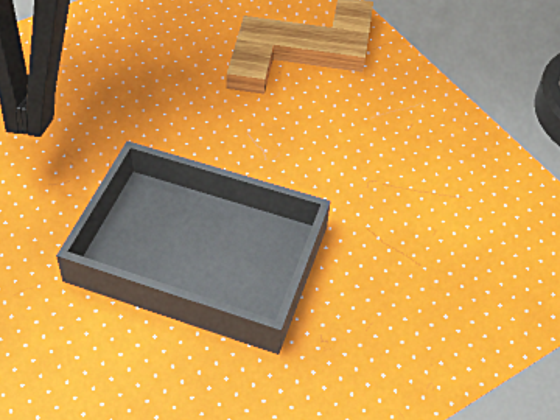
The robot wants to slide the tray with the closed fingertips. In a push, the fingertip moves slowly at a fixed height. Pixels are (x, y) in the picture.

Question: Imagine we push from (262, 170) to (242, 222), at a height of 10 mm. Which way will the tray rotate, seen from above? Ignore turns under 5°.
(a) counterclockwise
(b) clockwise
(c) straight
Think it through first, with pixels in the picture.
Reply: In the picture, it goes mostly down.
The center of mass is at (198, 245).
The push's line passes right of the center of mass.
Pushing down, right of the center of mass, turns it clockwise.
Answer: b
